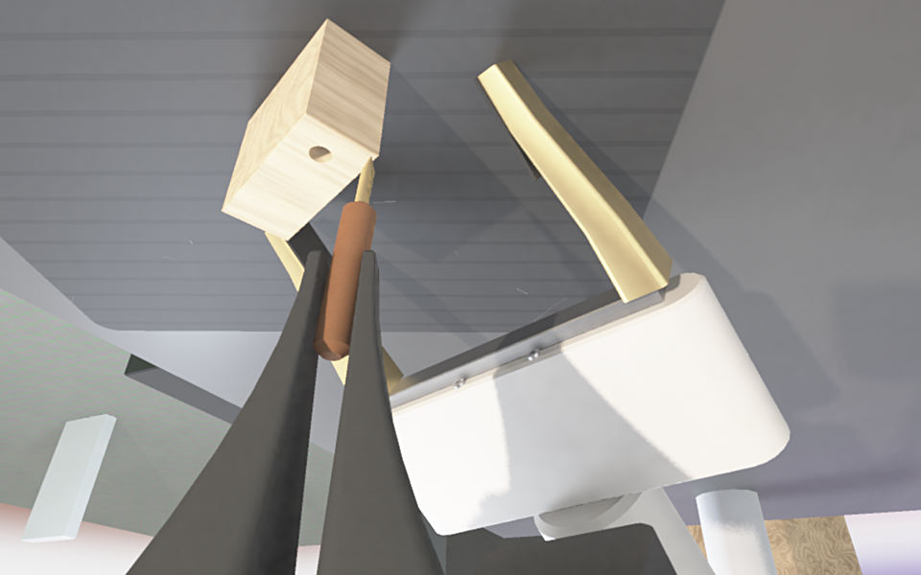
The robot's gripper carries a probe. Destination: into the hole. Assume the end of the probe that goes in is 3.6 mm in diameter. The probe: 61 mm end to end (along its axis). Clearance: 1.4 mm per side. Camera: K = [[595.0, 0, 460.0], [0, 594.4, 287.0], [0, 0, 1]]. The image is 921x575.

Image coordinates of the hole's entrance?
(320, 154)
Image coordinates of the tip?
(371, 157)
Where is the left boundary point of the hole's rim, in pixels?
(308, 152)
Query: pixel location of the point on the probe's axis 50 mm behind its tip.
(339, 315)
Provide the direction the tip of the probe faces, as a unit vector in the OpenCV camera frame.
[0.07, -0.84, 0.53]
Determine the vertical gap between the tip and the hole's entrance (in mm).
2 mm
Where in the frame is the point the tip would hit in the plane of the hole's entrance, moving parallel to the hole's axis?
(371, 152)
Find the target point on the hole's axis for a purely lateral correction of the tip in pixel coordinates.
(319, 159)
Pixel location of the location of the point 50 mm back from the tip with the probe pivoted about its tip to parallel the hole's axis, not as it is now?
(349, 314)
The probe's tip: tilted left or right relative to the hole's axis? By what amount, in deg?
Right, 3 degrees
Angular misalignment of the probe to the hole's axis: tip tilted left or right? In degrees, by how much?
Right, 3 degrees
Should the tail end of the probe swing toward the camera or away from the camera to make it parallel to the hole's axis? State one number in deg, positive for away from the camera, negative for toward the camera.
-1
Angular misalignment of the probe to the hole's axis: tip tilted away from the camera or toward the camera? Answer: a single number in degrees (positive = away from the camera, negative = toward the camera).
-1
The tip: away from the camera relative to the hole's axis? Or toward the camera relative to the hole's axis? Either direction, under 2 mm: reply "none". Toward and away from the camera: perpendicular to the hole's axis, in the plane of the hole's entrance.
Toward
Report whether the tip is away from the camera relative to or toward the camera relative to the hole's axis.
Toward
